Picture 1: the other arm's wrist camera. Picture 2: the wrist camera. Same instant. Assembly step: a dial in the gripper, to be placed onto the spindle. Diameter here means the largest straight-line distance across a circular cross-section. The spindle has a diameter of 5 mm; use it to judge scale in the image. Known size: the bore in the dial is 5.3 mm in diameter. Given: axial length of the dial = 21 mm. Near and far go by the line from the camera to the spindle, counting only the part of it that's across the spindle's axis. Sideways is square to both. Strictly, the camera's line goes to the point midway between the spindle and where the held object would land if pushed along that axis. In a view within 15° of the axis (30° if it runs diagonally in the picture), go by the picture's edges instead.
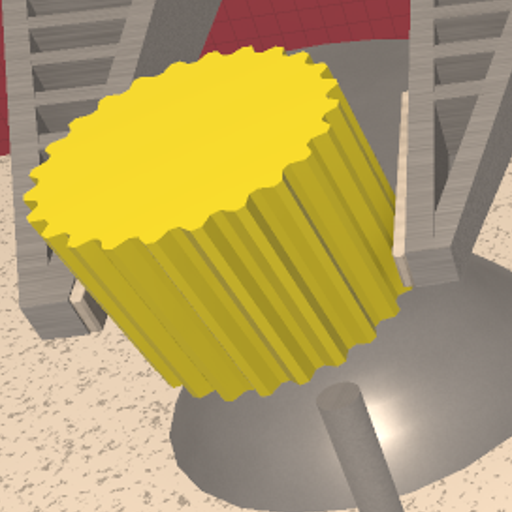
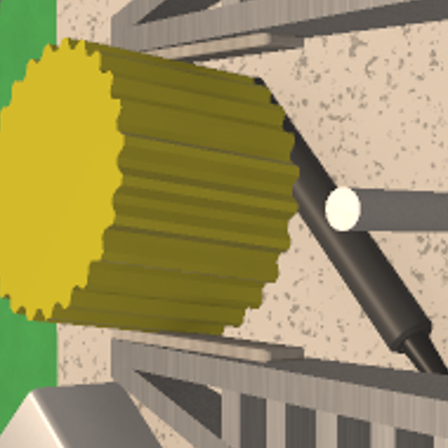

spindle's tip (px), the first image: (338, 395)
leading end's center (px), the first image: (285, 290)
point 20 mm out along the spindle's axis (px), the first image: (284, 253)
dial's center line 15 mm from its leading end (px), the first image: (215, 184)
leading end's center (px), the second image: (214, 205)
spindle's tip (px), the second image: (342, 209)
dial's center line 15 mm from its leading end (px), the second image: (96, 186)
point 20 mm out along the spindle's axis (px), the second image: (221, 205)
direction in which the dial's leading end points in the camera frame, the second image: [0.84, 0.13, 0.52]
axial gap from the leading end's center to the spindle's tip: 17 mm
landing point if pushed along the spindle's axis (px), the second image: (319, 208)
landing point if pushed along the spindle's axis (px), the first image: (333, 414)
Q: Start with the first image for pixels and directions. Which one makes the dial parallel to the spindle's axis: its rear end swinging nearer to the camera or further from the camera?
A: further
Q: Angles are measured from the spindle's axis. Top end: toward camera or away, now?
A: toward
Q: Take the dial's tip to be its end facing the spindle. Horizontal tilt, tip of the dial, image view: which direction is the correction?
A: Left
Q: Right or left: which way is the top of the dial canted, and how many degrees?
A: Left, 9.2 degrees
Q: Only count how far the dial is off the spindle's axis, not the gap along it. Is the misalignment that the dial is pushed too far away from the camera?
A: No
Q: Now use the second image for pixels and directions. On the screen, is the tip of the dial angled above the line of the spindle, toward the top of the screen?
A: No
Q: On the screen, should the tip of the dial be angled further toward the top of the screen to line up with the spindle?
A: Yes
